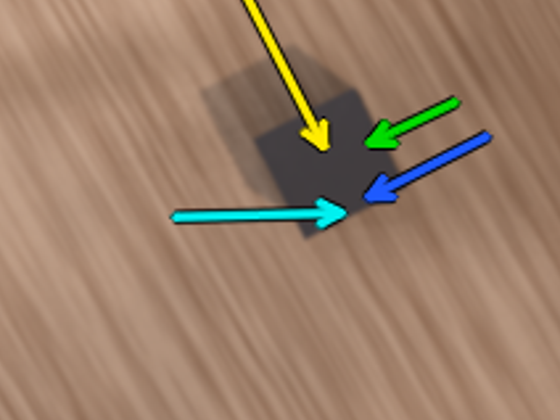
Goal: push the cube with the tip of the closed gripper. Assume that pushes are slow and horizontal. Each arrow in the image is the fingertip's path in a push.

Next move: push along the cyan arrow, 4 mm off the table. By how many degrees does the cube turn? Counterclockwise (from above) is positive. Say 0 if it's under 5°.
42
